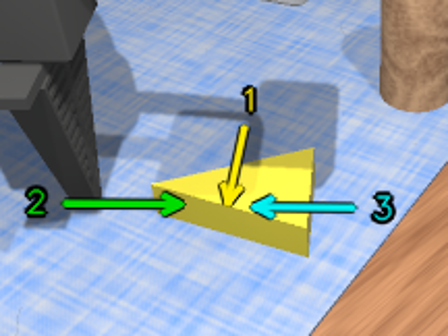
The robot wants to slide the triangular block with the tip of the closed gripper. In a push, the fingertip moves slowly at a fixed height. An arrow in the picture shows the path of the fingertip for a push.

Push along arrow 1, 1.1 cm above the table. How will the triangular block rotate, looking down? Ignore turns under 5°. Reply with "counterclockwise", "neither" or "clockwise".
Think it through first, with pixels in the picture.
The push goes from (244, 128) to (228, 202).
In the picture, it goes mostly down.
The center of mass is at (258, 200).
The push's line passes left of the center of mass.
Pushing down, left of the center of mass, turns it counterclockwise.
Answer: counterclockwise
